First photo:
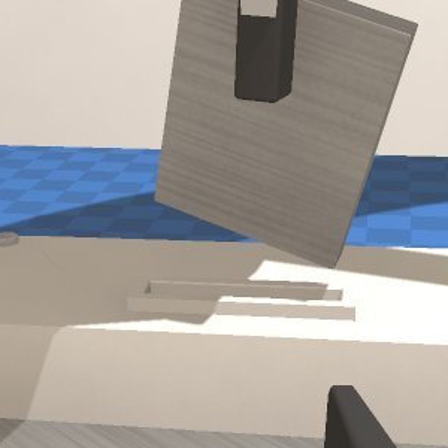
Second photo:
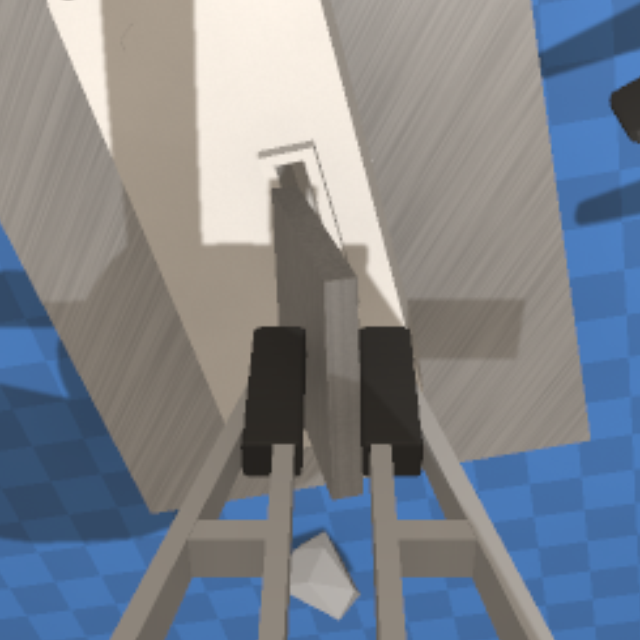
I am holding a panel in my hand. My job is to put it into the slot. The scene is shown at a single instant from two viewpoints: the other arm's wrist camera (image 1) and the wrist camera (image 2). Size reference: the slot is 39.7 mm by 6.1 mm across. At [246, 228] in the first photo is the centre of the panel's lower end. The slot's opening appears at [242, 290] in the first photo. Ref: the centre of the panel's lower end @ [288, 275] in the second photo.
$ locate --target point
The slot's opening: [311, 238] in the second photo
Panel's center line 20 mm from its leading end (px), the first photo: [266, 142]
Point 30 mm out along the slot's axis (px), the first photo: [242, 142]
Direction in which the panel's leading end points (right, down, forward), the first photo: [-0.16, 0.69, 0.70]
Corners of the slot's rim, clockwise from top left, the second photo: [274, 167], [303, 161], [345, 303], [319, 308]
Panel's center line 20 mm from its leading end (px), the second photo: [308, 316]
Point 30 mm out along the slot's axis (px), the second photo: [310, 334]
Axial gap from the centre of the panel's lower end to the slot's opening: 11.5 mm
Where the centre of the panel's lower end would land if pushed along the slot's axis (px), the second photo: [290, 241]
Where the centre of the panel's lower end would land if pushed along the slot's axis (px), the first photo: [246, 281]

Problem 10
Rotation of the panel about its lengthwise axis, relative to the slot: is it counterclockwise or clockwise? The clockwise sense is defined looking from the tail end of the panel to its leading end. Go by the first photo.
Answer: Clockwise

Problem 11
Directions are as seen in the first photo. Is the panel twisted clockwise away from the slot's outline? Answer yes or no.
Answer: Yes

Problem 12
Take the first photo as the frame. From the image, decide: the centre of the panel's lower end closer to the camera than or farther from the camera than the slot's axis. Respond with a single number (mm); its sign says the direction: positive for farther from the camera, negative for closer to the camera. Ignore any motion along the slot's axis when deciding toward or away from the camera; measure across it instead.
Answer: 4.7

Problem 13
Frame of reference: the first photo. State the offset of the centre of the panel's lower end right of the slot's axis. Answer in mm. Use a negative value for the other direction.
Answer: 0.8

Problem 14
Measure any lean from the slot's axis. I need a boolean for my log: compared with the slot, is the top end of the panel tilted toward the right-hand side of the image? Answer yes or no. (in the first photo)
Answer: yes

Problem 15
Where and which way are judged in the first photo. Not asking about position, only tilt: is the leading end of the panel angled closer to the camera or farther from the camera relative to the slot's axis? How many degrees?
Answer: 18° farther

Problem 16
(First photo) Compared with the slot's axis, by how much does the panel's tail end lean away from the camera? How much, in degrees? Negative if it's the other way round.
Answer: -18

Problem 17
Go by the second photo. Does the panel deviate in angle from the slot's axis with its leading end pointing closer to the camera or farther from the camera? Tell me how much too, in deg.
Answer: 17° farther

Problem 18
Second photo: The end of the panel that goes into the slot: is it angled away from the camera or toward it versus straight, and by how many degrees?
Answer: Away from the camera, 17°
